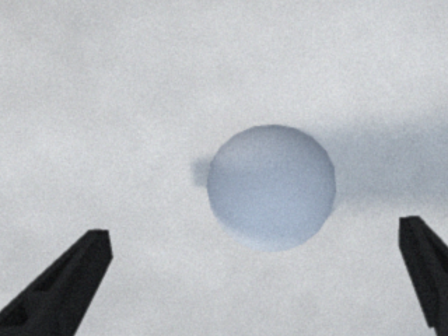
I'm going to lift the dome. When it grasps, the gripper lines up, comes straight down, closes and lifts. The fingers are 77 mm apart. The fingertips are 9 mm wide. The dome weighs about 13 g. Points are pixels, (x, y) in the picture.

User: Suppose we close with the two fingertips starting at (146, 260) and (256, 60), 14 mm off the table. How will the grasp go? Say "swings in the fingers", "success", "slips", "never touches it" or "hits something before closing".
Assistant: never touches it
